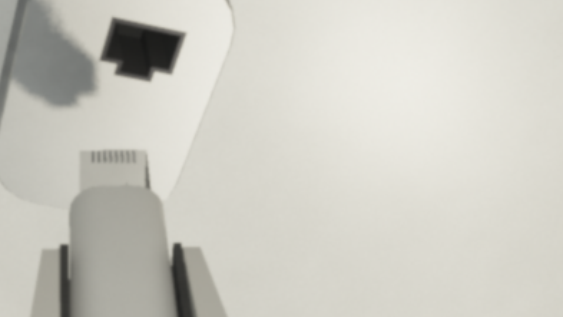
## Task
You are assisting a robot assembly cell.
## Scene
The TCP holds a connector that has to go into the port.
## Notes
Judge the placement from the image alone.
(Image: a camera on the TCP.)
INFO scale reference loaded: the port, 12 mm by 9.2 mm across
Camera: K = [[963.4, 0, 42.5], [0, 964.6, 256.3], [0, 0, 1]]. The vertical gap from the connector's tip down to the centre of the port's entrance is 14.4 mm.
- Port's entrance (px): (142, 46)
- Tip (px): (112, 164)
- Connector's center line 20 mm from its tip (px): (117, 237)
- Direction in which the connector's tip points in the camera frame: [0.02, -0.65, 0.76]
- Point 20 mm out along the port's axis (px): (154, 105)
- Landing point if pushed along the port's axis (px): (107, 120)
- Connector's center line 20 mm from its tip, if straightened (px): (121, 236)
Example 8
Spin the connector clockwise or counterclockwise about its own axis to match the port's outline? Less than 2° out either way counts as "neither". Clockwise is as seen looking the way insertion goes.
Clockwise
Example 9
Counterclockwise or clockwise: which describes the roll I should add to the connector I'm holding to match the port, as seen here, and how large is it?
Clockwise, 14°.
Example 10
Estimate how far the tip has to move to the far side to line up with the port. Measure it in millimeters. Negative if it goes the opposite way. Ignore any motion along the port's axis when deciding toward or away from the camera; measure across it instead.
-14
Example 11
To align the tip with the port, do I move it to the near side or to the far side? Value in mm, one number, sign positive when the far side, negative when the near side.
-14
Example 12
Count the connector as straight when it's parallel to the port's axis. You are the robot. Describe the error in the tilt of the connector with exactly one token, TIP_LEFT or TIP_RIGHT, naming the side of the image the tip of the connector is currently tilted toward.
TIP_RIGHT
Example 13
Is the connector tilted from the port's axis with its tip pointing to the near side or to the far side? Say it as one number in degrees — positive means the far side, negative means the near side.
0
